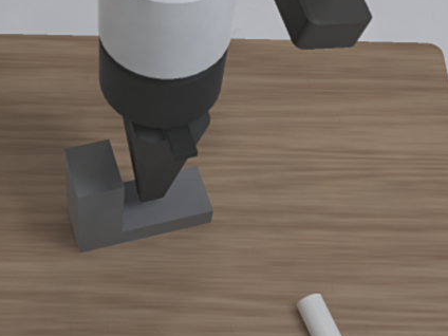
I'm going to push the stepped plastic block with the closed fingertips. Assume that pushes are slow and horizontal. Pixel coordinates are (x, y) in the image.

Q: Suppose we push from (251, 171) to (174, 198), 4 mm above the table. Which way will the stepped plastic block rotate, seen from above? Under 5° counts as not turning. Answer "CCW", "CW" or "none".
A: none
